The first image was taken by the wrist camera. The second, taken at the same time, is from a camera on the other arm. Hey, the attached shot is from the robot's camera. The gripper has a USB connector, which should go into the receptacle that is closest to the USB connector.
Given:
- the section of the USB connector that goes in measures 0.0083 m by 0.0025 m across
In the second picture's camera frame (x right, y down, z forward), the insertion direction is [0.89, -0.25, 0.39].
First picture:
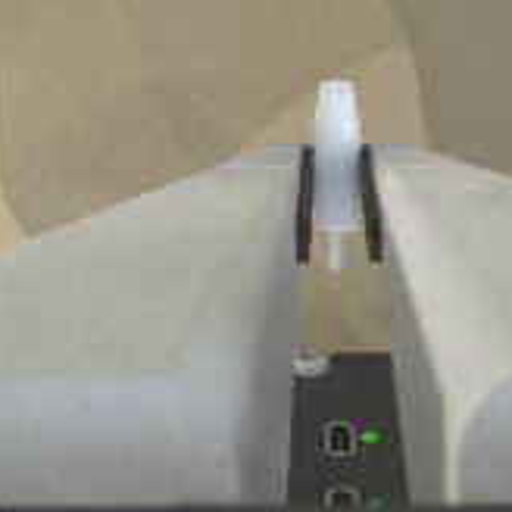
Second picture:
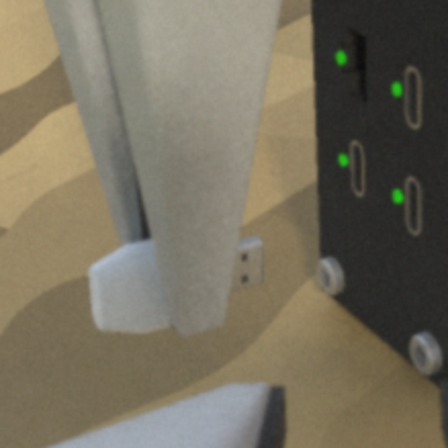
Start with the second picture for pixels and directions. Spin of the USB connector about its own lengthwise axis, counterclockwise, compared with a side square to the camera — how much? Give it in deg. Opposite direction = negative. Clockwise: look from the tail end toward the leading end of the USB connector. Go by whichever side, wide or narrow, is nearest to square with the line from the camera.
-29.4
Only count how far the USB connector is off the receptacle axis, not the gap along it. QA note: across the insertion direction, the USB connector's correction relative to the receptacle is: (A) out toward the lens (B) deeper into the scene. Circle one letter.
A
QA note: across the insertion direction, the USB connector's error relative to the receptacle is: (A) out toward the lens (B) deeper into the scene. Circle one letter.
B
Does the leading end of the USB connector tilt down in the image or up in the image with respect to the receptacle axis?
down
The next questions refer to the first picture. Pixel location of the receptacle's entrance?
[340, 438]
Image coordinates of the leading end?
[335, 260]
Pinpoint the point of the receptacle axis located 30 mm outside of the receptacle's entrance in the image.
[333, 248]
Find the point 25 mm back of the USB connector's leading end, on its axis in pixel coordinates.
[336, 98]
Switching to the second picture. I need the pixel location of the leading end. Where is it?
[260, 260]
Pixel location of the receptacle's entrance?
[413, 206]
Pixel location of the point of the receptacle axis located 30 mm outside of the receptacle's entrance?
[245, 253]
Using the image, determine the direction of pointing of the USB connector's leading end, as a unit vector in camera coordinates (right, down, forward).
[0.90, -0.21, 0.37]
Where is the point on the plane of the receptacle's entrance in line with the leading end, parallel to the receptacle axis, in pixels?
[412, 216]
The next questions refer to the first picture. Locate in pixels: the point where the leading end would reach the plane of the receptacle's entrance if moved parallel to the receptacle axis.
[341, 431]
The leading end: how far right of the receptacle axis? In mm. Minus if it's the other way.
0.3
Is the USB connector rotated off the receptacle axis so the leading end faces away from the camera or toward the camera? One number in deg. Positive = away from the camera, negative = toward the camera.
2.0
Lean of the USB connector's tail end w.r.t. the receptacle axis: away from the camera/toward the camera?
toward
